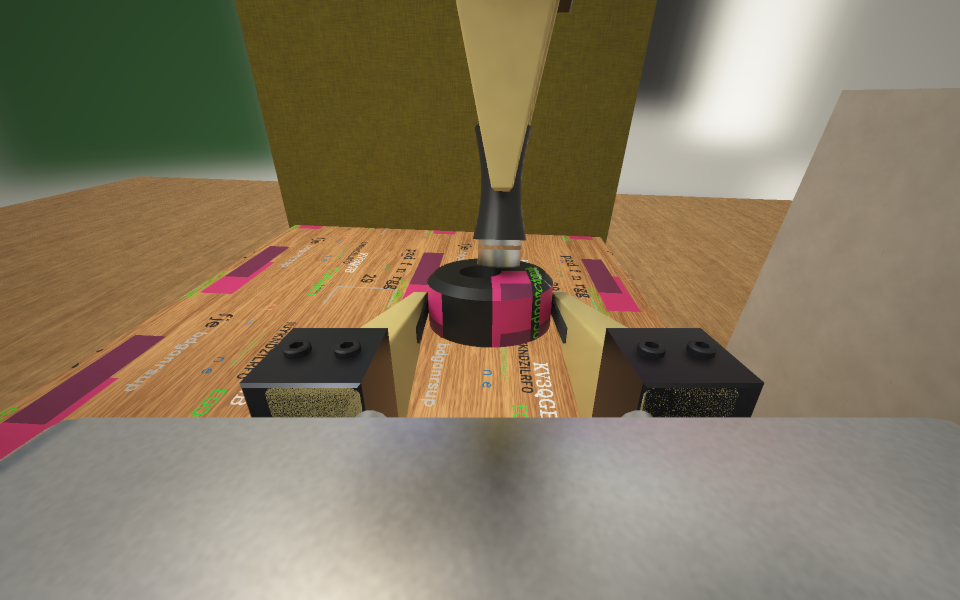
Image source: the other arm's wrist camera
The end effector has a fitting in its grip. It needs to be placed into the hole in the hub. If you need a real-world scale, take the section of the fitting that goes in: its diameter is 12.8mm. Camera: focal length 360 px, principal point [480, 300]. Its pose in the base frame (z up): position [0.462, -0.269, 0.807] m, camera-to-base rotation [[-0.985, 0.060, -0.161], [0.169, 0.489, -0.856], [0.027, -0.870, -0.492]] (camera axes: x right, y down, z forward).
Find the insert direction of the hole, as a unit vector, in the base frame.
[0.00, 0.16, -0.99]

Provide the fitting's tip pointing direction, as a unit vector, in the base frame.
[0.05, 0.33, -0.94]

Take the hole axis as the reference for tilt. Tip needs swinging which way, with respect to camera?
Away from the camera.

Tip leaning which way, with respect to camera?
Toward the camera.

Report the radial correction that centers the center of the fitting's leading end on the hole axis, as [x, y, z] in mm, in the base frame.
[5.4, -2.0, -0.3]

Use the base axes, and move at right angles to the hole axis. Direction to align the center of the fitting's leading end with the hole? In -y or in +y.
-y

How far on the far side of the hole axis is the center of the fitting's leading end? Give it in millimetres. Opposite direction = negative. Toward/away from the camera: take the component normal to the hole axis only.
-1
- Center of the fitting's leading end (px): [498, 266]
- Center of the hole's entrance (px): [480, 271]
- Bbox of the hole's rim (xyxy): [459, 265, 501, 277]
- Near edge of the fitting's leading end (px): [499, 268]
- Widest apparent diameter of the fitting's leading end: 40 px
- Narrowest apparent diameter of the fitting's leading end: 3 px
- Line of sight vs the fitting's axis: 85°
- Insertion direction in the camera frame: [0.00, 0.94, 0.35]
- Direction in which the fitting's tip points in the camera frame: [-0.02, 0.98, 0.17]
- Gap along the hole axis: 2 mm
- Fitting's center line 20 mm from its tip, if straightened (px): [500, 197]
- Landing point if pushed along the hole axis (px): [498, 272]
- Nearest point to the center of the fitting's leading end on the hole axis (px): [480, 265]
